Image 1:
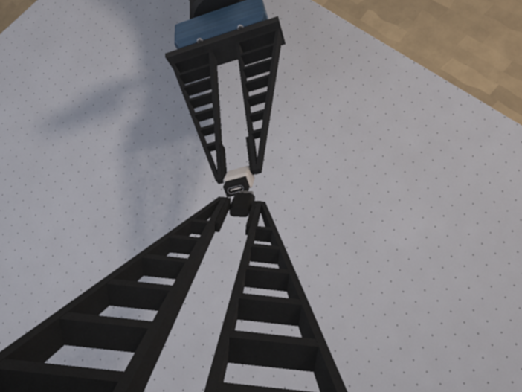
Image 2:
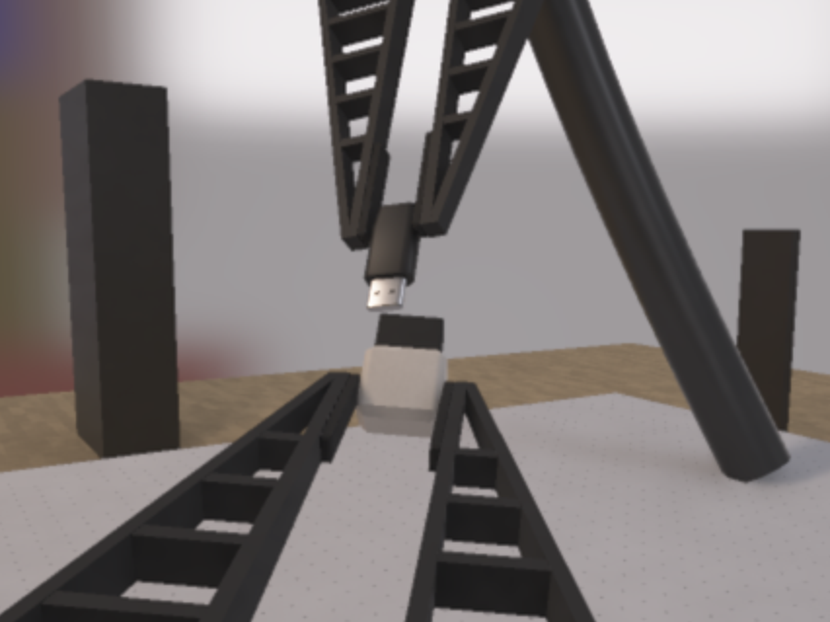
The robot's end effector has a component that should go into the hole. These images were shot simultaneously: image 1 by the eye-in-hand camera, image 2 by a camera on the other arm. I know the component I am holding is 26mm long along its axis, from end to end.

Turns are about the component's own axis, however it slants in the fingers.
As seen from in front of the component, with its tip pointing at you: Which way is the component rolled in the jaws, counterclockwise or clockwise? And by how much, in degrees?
4.3° clockwise

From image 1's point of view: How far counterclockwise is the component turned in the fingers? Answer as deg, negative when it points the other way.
+4.3
